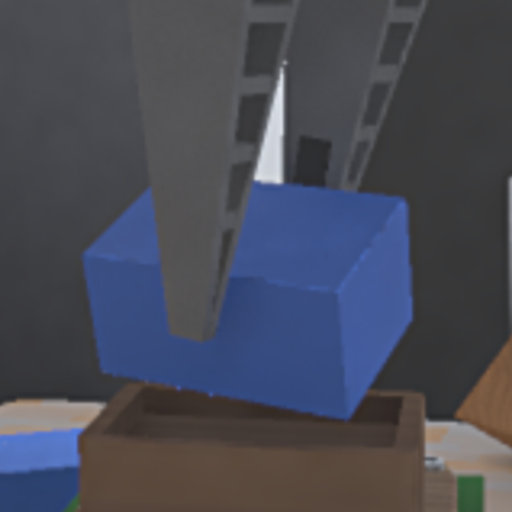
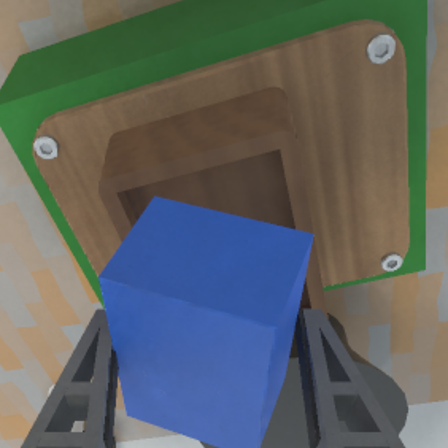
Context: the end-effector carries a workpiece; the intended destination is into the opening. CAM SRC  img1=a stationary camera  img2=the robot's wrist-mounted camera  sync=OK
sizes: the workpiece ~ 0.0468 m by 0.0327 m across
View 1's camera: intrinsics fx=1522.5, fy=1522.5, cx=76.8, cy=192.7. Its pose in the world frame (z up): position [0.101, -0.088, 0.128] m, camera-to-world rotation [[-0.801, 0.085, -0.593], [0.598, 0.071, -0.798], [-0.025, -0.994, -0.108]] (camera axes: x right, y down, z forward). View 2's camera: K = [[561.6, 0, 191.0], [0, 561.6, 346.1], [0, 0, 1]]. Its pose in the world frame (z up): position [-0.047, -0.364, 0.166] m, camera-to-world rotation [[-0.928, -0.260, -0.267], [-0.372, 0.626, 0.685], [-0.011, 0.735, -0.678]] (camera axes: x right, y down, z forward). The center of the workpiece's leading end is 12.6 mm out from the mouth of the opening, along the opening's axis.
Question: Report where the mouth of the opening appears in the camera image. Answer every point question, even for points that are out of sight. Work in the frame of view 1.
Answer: [258, 414]
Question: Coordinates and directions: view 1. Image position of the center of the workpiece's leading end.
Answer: [257, 346]
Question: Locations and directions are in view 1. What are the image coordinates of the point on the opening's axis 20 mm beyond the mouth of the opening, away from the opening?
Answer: [256, 306]
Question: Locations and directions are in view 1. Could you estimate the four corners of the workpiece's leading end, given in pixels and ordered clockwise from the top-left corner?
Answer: [181, 283], [412, 319], [348, 421], [101, 373]
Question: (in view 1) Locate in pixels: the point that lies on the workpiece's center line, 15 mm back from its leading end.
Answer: [249, 274]
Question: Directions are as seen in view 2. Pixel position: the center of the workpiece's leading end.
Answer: [227, 296]
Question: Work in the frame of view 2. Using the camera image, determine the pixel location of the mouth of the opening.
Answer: [224, 261]
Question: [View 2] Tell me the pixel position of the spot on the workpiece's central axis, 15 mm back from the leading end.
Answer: [204, 344]
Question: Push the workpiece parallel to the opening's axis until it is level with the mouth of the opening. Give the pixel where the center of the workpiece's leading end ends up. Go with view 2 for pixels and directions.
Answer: [225, 261]
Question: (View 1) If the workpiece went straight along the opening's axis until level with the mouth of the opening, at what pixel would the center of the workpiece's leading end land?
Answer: [258, 414]
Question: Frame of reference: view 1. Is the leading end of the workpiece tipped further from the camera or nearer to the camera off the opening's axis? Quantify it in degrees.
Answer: 21° further
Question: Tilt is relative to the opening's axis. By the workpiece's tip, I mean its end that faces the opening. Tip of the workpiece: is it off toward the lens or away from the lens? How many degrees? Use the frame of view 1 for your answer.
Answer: Away from the lens, 21°
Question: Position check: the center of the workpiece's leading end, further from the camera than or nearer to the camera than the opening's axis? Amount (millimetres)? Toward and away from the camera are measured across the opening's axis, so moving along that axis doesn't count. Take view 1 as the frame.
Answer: 0 mm
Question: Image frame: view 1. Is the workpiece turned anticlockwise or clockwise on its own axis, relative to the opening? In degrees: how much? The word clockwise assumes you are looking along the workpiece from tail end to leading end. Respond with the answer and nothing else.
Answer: 17° clockwise
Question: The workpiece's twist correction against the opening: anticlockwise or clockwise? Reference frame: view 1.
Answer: The twist correction is anticlockwise.
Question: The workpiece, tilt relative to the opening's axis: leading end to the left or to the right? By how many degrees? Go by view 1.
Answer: 5° right
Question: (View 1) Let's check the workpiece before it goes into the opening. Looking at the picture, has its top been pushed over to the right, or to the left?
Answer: Left
